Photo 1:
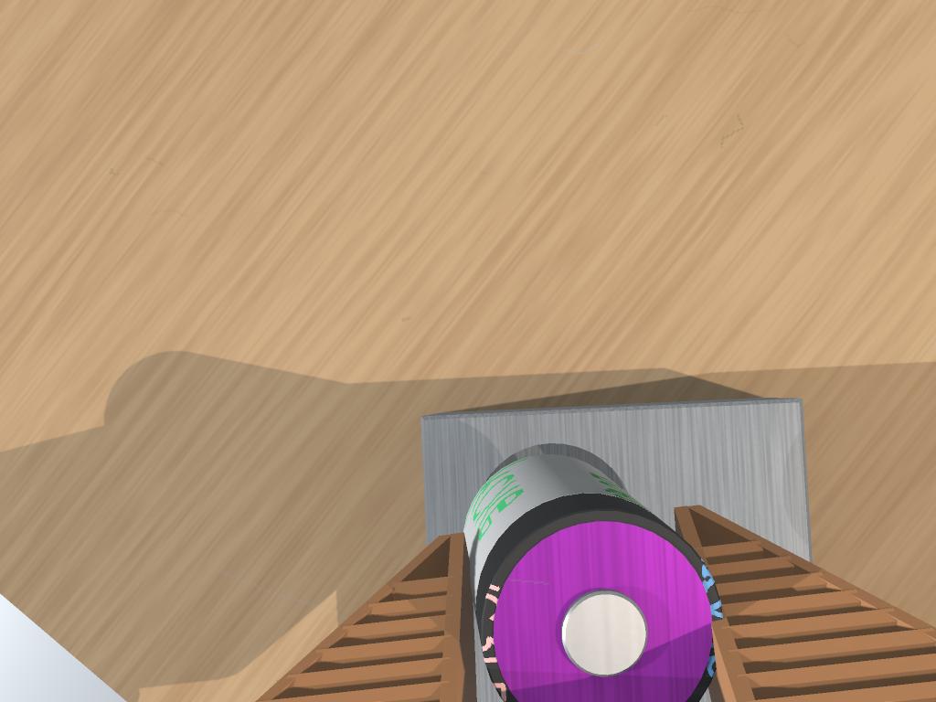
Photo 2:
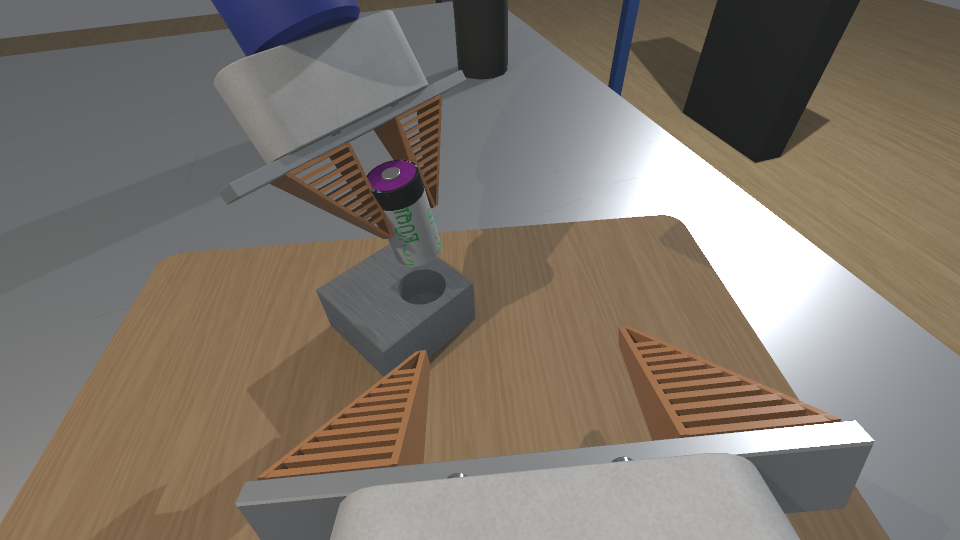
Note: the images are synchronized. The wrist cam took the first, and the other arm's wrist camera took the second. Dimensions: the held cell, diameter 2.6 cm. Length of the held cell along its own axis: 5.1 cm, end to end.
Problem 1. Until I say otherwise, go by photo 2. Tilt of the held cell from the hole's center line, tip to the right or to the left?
Right
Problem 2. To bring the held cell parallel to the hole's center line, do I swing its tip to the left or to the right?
Left
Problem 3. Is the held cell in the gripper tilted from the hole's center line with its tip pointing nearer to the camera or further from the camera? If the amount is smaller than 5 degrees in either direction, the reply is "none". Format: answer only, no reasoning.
none
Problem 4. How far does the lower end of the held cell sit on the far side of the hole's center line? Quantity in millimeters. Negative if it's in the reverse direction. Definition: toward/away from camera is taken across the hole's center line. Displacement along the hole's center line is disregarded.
-0.5
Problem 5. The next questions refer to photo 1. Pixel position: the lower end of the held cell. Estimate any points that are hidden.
(548, 539)
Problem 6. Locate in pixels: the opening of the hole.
(553, 523)
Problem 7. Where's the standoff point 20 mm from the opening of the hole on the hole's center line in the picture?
(554, 538)
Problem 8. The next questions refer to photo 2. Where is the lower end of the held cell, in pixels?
(418, 249)
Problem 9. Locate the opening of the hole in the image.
(422, 286)
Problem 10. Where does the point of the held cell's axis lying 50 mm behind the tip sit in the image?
(391, 175)
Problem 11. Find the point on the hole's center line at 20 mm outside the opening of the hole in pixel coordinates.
(417, 262)
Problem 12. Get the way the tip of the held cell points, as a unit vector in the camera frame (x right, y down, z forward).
[0.15, 0.67, 0.73]
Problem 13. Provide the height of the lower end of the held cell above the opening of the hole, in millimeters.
29.8 mm
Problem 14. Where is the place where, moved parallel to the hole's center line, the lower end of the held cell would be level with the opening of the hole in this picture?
(424, 286)
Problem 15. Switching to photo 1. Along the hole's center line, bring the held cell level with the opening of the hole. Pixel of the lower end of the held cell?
(548, 516)
